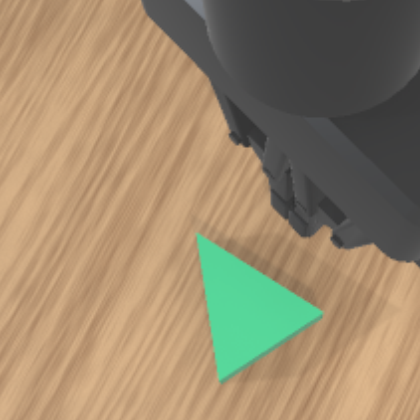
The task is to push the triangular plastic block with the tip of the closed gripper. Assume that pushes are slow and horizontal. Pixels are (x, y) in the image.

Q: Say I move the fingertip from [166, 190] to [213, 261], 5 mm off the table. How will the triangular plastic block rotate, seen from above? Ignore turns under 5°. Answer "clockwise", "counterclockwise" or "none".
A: none
